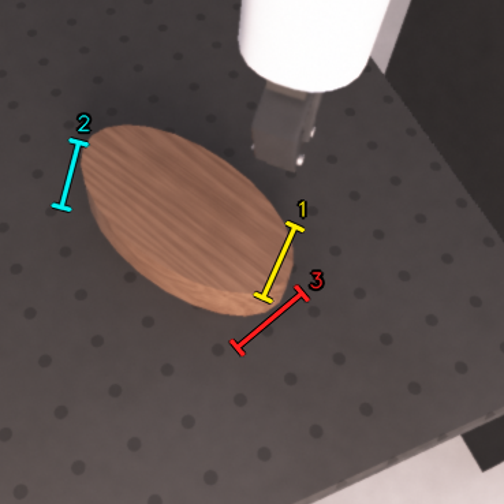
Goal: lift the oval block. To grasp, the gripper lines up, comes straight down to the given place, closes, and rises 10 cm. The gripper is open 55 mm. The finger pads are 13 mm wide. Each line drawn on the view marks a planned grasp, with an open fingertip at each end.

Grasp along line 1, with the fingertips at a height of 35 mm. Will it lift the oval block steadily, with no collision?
No
